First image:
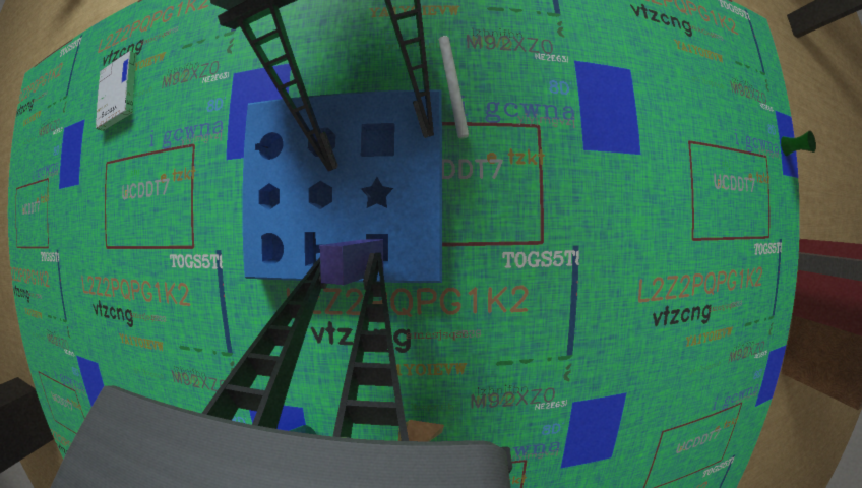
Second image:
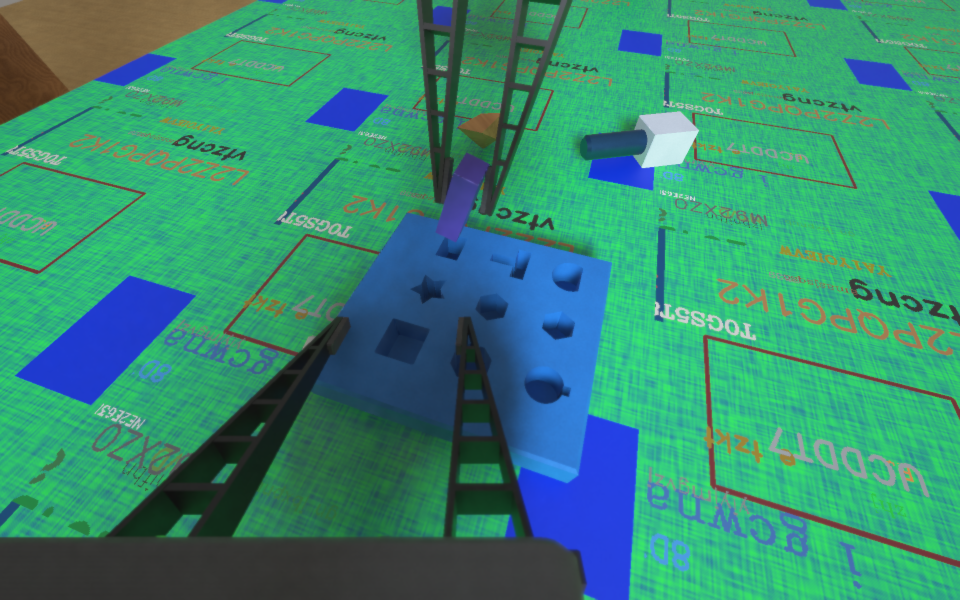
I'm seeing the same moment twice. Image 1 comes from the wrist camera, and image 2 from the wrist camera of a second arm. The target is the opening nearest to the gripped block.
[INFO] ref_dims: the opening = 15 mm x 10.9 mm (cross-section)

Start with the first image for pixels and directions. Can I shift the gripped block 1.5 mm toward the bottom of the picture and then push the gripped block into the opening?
Not yet. That move goes the wrong way. Swing the gripped block's back end 17.8 degrees right, pivoting on its tip. Move the gripped block 1.5 mm toward the top of the picture. Then push it straight in.

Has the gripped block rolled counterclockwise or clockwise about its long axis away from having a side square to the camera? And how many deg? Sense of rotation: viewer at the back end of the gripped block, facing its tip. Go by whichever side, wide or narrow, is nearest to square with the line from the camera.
13.9 degrees clockwise
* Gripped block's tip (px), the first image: (373, 255)
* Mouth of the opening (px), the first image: (377, 249)
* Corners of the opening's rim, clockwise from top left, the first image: (365, 234), (388, 234), (388, 265), (366, 264)
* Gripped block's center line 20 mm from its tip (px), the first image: (351, 260)
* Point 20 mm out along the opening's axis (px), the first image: (370, 253)
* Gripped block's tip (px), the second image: (451, 227)
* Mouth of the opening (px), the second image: (451, 246)
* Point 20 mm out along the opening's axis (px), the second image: (448, 214)
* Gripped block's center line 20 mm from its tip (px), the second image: (462, 195)
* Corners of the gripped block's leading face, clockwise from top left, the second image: (447, 212), (466, 222), (455, 242), (435, 232)
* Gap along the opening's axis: 11.2 mm
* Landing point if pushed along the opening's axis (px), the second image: (452, 244)
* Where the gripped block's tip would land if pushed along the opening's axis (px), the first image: (377, 252)
